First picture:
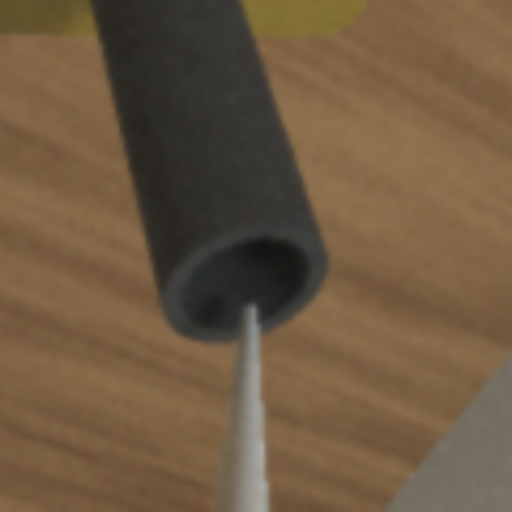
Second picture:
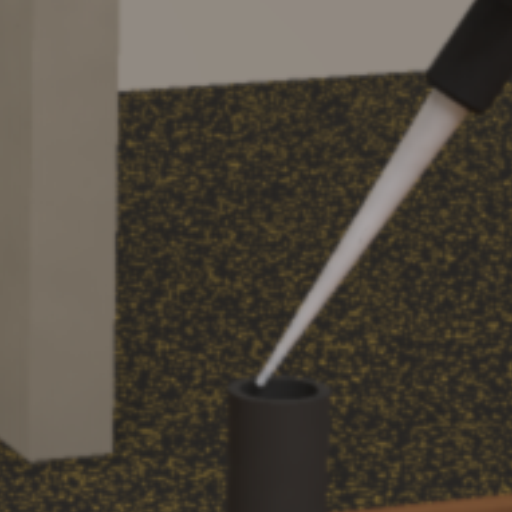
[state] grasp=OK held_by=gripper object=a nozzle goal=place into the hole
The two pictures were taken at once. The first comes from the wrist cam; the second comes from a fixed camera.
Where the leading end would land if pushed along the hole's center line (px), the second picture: (259, 387)
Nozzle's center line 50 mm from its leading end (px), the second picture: (440, 115)
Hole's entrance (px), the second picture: (279, 389)

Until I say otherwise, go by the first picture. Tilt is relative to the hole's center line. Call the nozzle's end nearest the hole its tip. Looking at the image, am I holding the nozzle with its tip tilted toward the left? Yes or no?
No
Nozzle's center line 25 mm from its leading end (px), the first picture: (241, 468)
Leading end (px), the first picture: (249, 311)
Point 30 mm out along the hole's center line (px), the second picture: (284, 199)

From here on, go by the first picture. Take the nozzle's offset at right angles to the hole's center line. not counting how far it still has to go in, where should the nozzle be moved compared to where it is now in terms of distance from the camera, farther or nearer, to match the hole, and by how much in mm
nearer, 3 mm

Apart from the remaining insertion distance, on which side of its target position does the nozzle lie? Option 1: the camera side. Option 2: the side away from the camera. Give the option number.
2

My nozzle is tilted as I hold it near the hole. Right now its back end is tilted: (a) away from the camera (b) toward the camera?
b
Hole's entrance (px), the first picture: (246, 284)
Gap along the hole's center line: 0 mm
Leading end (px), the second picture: (259, 384)
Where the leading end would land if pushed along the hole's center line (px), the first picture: (248, 307)

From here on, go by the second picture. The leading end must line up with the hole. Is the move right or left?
Right

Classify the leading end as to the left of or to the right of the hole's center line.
Left
